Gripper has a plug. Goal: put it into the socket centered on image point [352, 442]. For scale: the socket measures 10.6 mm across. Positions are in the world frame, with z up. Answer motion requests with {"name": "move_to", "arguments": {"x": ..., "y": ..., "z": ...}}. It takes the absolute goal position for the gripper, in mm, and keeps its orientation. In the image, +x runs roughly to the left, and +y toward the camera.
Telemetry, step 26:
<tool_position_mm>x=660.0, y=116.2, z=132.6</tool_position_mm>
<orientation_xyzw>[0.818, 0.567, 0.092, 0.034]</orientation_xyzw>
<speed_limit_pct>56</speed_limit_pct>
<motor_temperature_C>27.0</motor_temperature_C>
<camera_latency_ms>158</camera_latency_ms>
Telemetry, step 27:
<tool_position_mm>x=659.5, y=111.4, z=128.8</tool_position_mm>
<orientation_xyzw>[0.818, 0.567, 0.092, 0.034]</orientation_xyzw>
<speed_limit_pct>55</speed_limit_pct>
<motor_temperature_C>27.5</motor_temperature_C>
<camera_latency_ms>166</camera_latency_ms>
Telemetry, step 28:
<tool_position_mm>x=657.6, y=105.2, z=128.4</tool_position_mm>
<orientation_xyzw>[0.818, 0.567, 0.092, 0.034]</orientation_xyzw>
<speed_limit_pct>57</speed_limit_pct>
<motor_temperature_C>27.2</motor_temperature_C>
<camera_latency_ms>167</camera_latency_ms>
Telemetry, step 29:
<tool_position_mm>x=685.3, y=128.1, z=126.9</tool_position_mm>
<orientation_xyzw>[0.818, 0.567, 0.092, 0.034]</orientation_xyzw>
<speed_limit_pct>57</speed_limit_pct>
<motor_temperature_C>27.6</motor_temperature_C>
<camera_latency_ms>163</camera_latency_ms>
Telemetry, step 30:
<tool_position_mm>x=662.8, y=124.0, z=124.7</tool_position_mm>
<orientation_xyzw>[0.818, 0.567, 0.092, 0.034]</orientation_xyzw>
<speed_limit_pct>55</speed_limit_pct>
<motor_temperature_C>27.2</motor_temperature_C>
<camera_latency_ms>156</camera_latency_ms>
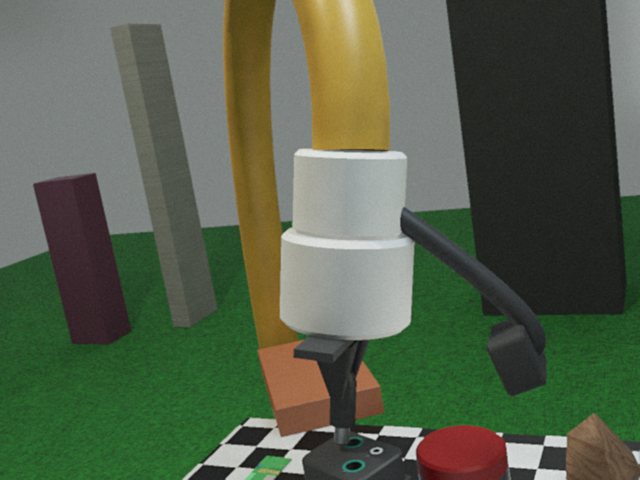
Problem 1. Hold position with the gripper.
{"name": "move_to", "arguments": {"x": 662.8, "y": 124.0, "z": 124.7}}

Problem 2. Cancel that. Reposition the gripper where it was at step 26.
{"name": "move_to", "arguments": {"x": 660.0, "y": 116.2, "z": 132.6}}

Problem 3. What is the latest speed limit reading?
55%
